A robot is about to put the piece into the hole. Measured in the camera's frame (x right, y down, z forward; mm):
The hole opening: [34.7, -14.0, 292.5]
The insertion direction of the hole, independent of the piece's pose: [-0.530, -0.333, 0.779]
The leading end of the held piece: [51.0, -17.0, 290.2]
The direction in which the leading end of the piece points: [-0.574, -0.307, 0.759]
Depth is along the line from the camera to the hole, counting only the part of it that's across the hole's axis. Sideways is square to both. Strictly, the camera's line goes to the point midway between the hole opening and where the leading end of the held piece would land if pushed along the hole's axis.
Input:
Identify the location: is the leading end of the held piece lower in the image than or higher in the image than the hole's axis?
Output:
higher

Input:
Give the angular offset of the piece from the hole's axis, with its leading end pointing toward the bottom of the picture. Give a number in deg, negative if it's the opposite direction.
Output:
+2

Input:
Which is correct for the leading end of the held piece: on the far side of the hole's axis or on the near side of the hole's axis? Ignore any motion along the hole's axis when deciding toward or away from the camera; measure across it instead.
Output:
far side

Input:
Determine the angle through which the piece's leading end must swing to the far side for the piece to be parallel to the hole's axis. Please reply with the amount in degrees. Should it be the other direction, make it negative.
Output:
+2
